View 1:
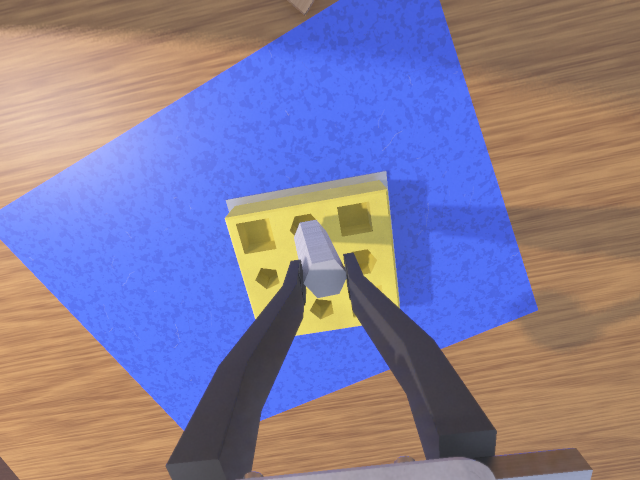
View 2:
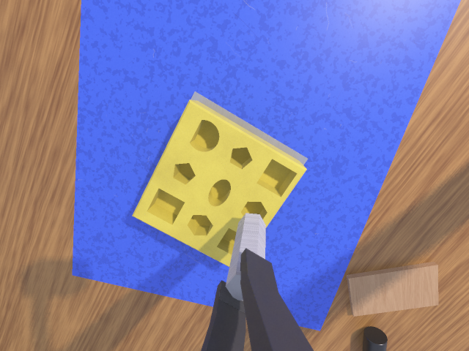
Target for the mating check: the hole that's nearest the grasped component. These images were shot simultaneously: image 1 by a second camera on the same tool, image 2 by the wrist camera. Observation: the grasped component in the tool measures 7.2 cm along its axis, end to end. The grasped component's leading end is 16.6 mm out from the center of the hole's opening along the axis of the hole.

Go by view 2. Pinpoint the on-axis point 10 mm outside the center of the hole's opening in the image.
(254, 216)
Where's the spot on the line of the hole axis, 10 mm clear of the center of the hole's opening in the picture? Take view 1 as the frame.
(304, 232)
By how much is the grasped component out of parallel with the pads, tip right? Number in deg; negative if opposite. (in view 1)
-8
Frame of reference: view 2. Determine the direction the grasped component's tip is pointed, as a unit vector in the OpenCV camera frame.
[0.13, -0.38, 0.91]
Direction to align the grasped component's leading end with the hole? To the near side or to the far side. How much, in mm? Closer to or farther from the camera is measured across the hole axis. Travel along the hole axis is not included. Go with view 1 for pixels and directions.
1.1 mm to the far side
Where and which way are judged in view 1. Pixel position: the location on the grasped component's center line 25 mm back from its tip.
(314, 247)
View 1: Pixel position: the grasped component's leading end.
(310, 234)
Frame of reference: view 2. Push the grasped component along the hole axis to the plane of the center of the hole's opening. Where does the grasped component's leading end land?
(251, 215)
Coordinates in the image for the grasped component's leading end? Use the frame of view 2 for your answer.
(252, 223)
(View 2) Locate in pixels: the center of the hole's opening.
(254, 212)
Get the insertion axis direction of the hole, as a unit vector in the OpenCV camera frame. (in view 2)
[0.05, -0.28, 0.96]
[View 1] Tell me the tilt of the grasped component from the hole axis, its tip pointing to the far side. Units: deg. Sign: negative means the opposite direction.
2
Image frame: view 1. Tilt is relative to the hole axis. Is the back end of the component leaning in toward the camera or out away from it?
toward
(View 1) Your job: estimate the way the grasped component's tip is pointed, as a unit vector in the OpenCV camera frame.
[-0.15, -0.35, 0.92]
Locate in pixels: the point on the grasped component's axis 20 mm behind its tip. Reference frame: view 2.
(250, 237)
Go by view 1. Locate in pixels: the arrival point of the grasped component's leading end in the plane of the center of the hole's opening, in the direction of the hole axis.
(310, 227)
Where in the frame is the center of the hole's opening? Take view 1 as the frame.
(305, 228)
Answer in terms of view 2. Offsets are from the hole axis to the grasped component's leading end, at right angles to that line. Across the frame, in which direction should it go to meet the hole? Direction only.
right
